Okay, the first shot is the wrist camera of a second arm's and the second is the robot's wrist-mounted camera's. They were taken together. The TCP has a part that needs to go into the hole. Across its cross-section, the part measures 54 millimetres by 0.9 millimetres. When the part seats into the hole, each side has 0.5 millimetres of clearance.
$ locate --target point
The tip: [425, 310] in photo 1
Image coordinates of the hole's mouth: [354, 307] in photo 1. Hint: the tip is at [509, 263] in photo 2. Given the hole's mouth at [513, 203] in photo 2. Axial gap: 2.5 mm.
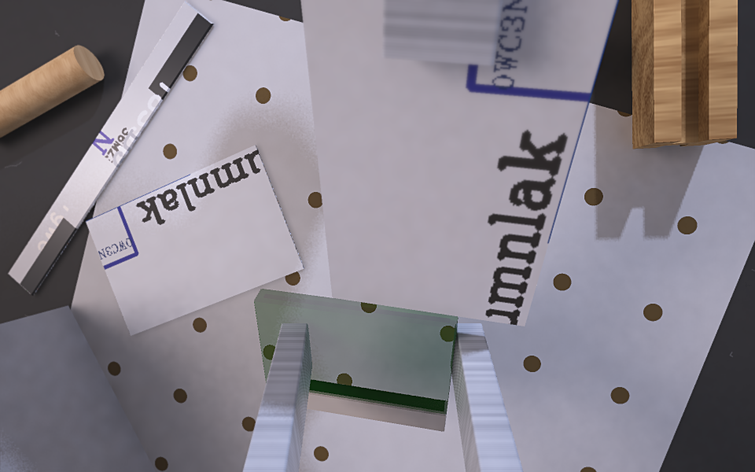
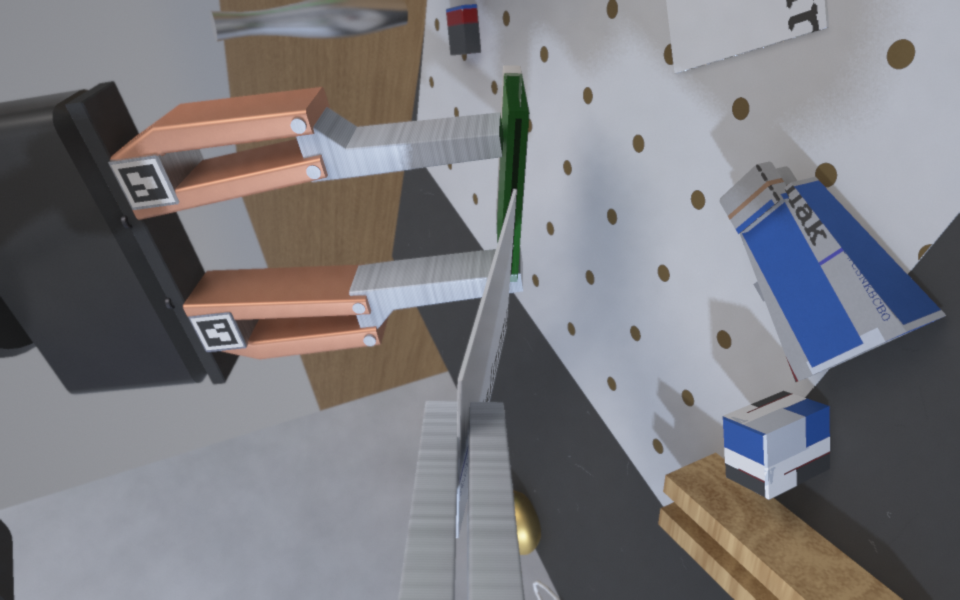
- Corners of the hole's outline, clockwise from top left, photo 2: [515, 119], [521, 119], [511, 275], [506, 275]
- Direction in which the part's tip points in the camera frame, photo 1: [0.01, 0.73, 0.68]

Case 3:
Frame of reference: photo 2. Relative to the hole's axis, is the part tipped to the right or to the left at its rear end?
Left

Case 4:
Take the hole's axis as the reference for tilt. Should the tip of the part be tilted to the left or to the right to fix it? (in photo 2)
The tip should be tilted to the left.
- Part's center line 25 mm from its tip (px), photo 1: [431, 246]
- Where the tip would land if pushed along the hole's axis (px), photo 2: [509, 259]
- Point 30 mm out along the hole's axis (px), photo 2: [518, 254]
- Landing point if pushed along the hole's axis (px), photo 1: [425, 317]

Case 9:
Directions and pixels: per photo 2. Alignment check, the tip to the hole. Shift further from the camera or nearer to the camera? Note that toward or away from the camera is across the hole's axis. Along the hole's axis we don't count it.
Nearer

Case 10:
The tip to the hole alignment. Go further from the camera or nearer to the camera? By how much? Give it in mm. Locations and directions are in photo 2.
20.4 mm nearer
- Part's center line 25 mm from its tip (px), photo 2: [498, 308]
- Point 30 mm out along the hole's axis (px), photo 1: [353, 218]

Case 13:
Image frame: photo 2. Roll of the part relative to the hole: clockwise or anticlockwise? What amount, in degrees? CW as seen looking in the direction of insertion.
0°
